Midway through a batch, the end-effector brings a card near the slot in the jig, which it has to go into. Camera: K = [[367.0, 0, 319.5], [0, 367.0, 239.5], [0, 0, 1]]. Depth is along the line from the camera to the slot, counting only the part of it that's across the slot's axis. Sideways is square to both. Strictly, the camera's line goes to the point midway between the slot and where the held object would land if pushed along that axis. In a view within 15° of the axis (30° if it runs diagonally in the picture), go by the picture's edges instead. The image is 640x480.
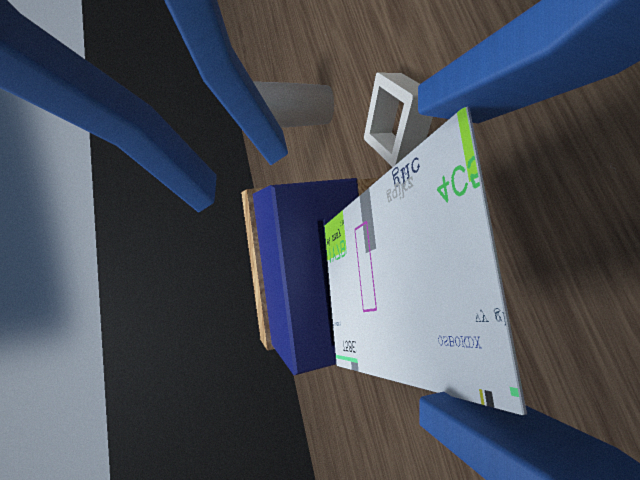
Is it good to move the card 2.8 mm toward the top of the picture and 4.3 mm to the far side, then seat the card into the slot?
No. Tilt the card's rear end 12.9° toward the bottom of the picture and 8.3° to the far side, pivoting on its leading end. Twist it 7.2° counterclockwise, as seen from its rear end. Then make that move, and guide it straight in.
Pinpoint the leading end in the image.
(331, 292)
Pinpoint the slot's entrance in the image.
(328, 283)
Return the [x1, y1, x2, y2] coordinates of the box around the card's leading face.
[324, 229, 338, 361]
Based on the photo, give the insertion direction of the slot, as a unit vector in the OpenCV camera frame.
[-0.34, -0.04, 0.94]
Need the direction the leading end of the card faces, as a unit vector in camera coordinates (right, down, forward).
[-0.30, 0.23, 0.93]
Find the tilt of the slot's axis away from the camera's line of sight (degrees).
22.9
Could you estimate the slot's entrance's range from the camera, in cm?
16.1 cm
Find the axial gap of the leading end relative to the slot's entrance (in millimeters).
16.6
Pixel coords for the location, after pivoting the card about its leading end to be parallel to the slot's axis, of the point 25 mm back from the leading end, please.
(359, 306)
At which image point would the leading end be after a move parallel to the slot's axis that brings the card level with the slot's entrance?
(317, 286)
